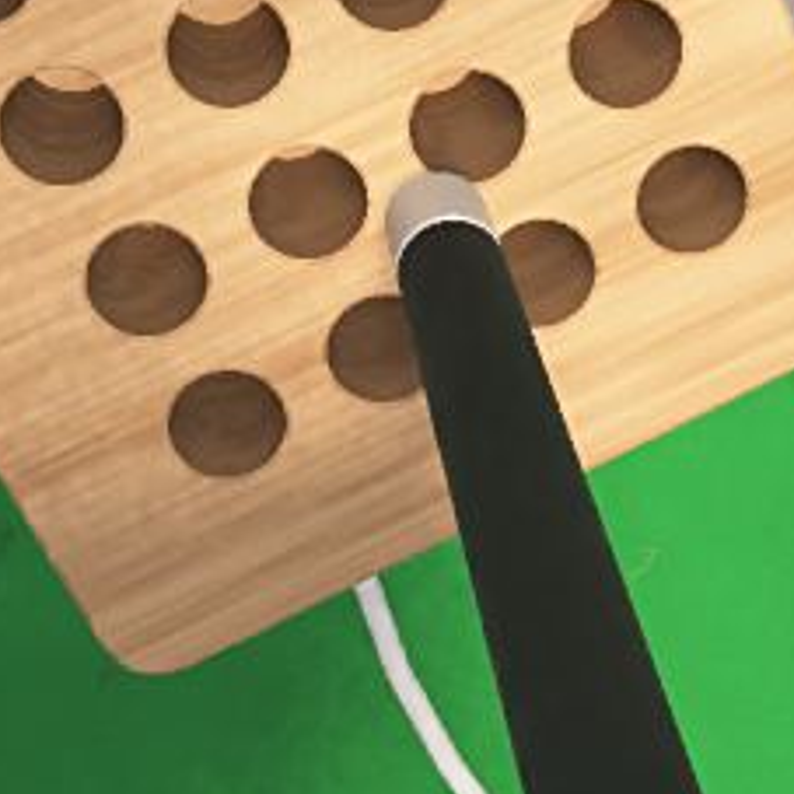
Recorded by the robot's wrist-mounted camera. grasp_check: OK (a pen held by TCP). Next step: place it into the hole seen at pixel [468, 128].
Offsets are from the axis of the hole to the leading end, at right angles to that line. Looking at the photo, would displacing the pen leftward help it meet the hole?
No

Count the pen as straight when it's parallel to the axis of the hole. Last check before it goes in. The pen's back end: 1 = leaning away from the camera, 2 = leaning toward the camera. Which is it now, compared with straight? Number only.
1

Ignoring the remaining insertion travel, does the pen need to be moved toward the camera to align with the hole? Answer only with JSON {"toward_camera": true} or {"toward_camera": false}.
{"toward_camera": true}

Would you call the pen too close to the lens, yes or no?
No

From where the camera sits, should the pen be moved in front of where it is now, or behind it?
in front
